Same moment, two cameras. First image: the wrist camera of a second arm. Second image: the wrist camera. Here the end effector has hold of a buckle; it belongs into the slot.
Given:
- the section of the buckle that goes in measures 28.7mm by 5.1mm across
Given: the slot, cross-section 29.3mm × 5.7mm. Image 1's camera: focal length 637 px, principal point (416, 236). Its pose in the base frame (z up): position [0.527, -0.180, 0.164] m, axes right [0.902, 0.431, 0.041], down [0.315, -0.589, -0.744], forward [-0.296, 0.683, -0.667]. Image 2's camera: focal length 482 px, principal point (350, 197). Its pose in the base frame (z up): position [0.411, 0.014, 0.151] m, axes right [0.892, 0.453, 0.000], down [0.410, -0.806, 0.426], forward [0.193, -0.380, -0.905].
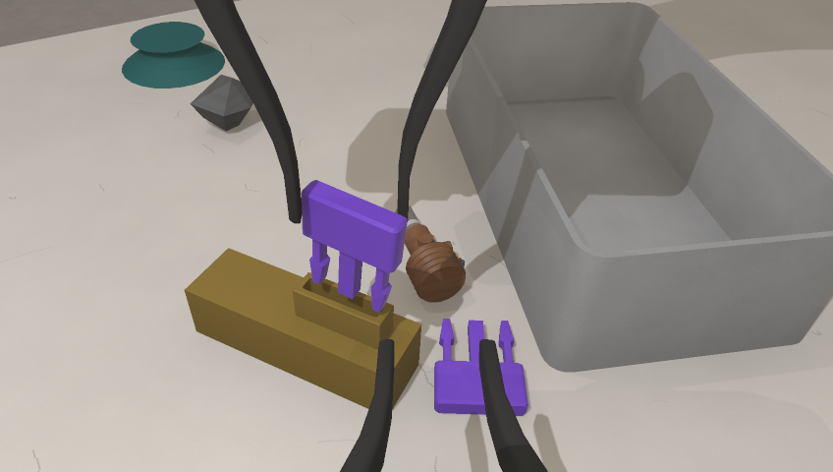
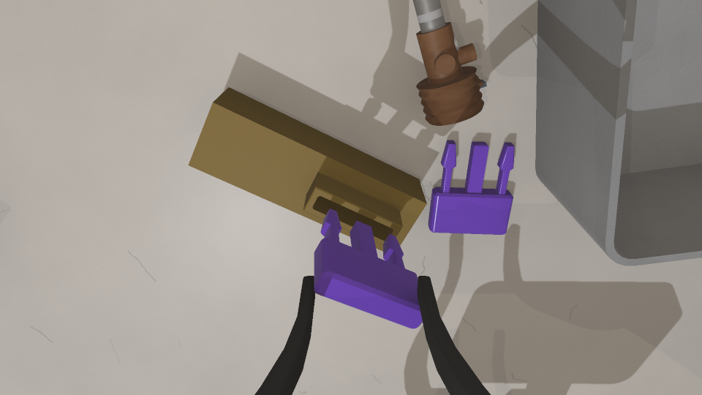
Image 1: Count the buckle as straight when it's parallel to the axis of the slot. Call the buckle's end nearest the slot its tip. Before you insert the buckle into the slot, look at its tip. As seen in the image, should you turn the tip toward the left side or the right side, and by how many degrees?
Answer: The right side, 4 degrees

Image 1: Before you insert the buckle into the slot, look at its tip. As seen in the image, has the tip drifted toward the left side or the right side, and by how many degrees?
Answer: The left side, 4 degrees

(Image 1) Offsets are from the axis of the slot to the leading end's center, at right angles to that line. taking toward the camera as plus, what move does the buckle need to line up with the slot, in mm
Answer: -1.7 mm

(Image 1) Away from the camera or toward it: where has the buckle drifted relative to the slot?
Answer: Toward it

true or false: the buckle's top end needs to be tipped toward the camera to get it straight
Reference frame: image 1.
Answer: false

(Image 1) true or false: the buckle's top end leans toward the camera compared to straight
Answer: true

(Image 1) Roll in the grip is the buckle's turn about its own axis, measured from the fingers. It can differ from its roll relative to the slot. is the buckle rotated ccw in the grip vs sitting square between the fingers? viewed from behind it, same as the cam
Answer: no

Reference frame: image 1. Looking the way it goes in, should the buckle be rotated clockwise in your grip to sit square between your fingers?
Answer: No

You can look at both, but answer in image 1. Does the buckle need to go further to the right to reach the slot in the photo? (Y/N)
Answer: N

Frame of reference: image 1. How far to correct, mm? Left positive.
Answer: 2.2 mm
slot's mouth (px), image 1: (342, 297)
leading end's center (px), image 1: (349, 291)
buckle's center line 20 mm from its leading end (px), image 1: (351, 249)
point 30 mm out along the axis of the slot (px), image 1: (339, 230)
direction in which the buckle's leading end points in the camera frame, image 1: [-0.11, 0.72, 0.69]
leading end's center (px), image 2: (360, 228)
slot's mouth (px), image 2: (353, 219)
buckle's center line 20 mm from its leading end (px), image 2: (366, 262)
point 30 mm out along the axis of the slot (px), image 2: (353, 267)
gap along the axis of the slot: 4.2 mm
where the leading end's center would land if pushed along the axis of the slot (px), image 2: (360, 222)
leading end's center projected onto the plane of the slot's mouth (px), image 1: (349, 300)

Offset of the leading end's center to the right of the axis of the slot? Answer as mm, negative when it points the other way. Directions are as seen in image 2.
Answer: 2.3

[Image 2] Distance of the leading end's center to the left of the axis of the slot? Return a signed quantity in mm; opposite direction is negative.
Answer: -2.3
